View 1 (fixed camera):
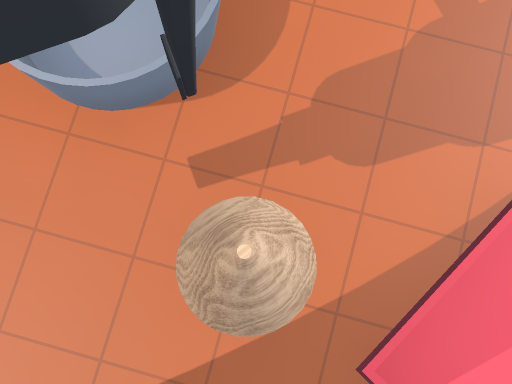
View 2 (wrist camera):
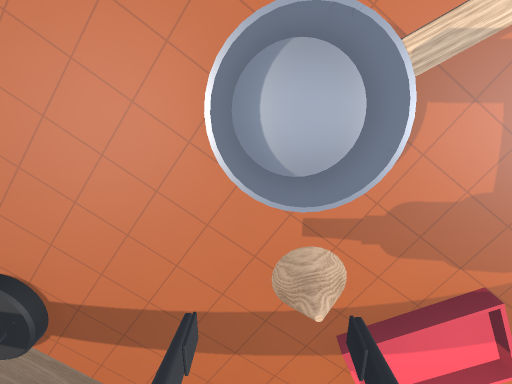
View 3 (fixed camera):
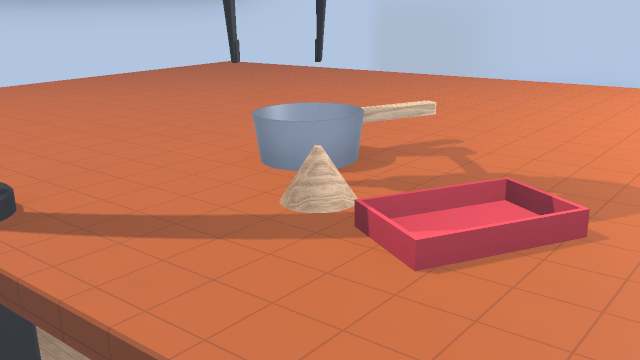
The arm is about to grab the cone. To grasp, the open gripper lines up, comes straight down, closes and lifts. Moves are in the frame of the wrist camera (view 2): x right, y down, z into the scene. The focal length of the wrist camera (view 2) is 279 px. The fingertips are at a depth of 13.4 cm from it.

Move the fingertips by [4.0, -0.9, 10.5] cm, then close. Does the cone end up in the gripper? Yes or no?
No

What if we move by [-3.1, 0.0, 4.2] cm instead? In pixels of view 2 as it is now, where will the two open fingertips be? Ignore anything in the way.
[163, 293] and [276, 295]

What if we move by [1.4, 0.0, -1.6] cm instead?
[223, 343] and [394, 347]

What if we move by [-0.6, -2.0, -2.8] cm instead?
[167, 306] and [356, 311]
